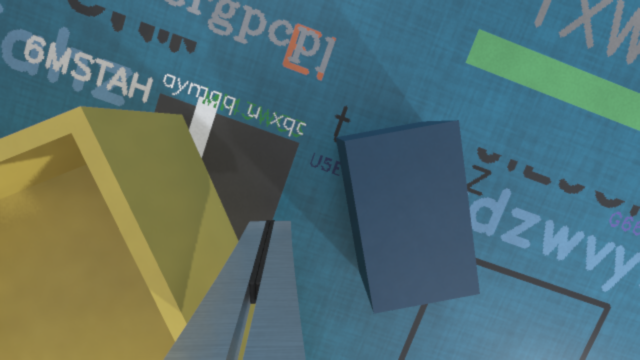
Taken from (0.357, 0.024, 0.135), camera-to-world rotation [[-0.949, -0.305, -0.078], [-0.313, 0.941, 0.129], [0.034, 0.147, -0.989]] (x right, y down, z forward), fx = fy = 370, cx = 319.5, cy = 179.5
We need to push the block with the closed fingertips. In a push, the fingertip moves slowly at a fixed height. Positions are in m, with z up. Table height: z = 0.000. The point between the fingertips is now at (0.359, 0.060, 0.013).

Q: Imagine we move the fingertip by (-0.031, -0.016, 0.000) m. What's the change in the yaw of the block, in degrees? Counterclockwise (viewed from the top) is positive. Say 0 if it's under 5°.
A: 0
